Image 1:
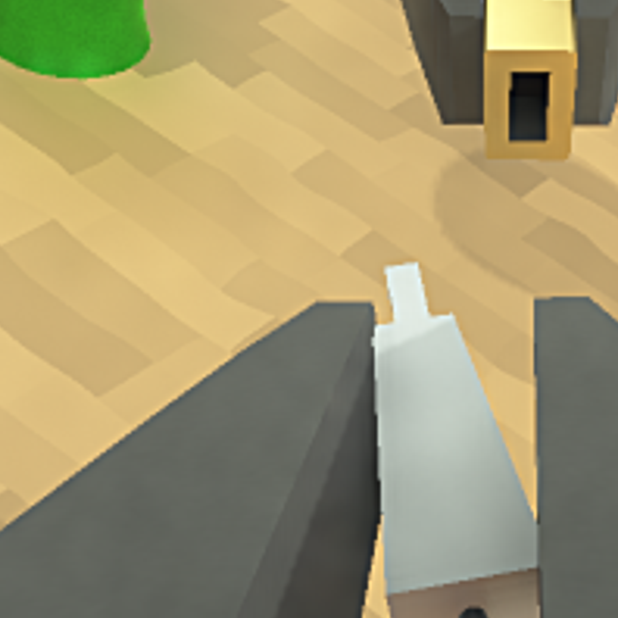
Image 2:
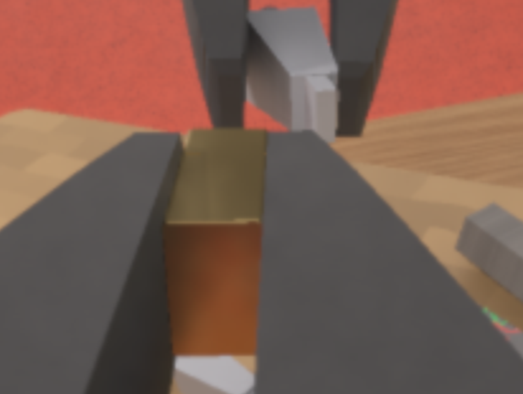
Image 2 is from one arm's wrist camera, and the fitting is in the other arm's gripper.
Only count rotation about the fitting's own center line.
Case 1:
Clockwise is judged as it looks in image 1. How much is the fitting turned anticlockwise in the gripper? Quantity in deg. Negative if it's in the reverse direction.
-2
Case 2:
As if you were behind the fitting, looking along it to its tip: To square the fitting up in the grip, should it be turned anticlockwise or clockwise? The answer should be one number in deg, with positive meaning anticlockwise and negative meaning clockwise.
2
